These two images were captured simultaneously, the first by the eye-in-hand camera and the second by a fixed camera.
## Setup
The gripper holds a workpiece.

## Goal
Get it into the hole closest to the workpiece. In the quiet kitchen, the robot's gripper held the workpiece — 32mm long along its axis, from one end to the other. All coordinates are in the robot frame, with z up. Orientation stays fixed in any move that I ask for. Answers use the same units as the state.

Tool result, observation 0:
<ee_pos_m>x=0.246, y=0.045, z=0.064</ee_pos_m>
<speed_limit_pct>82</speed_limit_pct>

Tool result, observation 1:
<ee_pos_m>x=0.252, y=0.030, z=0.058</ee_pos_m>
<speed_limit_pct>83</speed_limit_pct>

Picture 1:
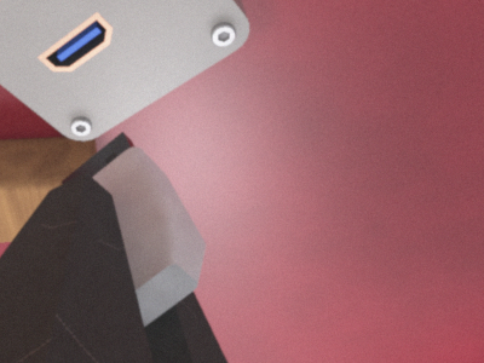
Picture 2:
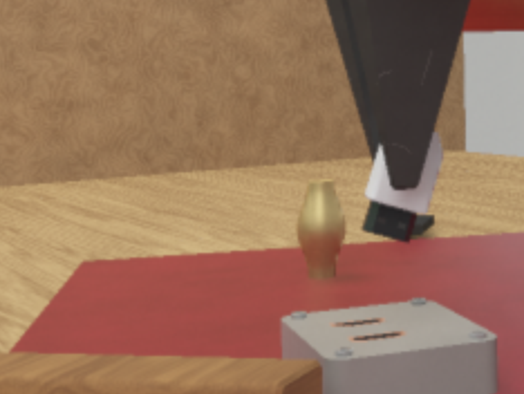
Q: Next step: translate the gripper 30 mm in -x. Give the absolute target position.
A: x=0.222, y=0.030, z=0.058
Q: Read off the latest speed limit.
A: 83%
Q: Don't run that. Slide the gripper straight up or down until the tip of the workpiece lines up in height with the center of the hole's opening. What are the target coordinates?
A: x=0.252, y=0.030, z=0.029
